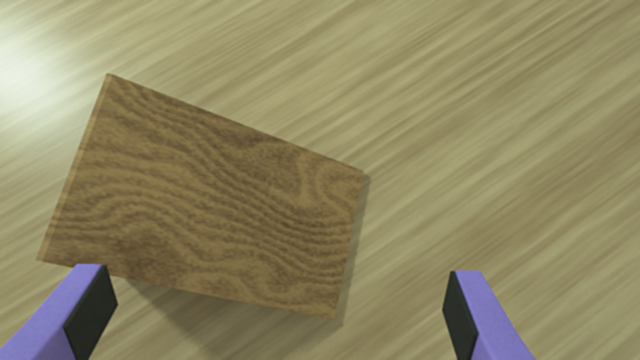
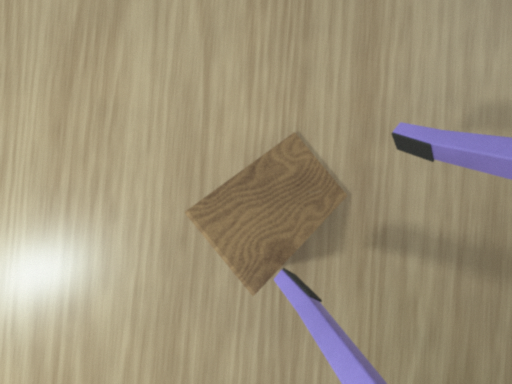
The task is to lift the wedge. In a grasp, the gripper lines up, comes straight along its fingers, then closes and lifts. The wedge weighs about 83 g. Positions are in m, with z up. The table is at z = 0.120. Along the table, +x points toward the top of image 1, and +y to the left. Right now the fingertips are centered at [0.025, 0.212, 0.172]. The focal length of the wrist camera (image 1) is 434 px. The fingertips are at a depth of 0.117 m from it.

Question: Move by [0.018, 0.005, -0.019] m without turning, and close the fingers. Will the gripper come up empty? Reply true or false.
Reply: true
